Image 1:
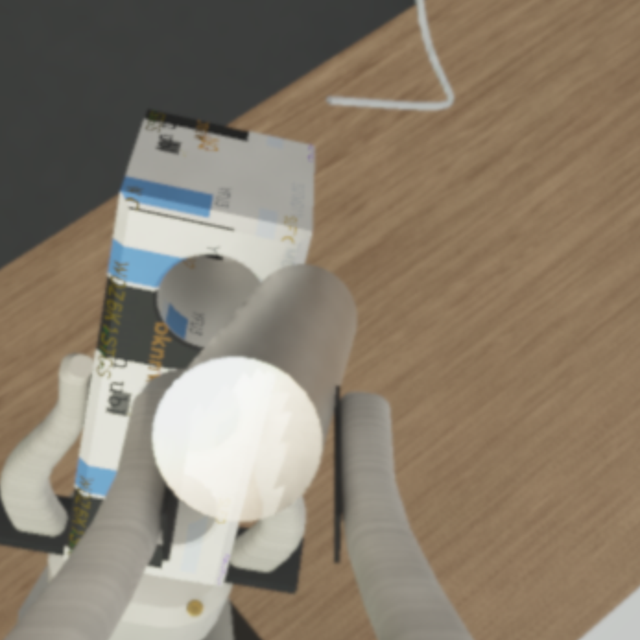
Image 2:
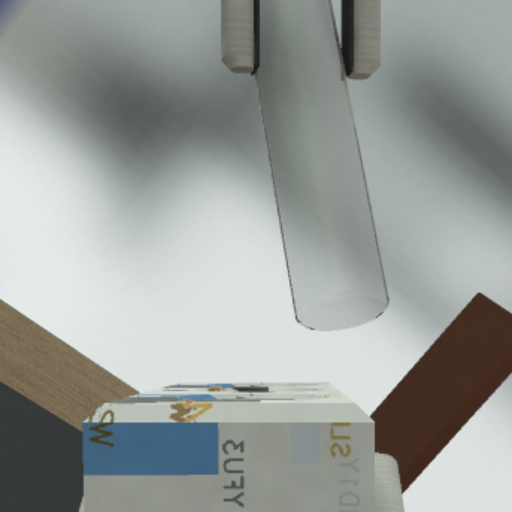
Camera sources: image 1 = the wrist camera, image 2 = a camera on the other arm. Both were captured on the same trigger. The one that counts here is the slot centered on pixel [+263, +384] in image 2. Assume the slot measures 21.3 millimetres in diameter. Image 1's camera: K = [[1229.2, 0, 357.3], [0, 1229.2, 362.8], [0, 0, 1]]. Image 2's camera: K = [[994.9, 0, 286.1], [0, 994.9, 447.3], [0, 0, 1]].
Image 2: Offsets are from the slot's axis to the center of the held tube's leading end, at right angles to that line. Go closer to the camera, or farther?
Closer.
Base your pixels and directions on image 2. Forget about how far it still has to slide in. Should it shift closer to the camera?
Yes
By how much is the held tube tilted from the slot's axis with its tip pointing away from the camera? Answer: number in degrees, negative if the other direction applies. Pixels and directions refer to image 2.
-20
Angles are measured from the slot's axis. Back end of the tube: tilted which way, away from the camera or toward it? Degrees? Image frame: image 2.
Away from the camera, 20°
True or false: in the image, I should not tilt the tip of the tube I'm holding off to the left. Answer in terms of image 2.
False
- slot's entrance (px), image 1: (211, 304)
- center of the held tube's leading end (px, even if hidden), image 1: (302, 317)
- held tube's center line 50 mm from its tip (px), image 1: (270, 379)
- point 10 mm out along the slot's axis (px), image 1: (207, 331)
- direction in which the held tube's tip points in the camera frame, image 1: [0.05, -0.21, 0.98]
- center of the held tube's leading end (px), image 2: (343, 314)
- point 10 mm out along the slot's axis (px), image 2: (263, 334)
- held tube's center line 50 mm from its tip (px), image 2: (305, 104)
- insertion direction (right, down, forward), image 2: [0.00, 1.00, 0.10]
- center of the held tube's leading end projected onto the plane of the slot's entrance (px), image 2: (342, 383)
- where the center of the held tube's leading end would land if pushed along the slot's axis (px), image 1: (304, 279)
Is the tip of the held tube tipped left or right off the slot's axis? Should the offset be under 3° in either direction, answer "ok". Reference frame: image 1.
right
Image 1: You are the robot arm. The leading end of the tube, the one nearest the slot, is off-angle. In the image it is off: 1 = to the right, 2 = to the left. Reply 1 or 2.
1
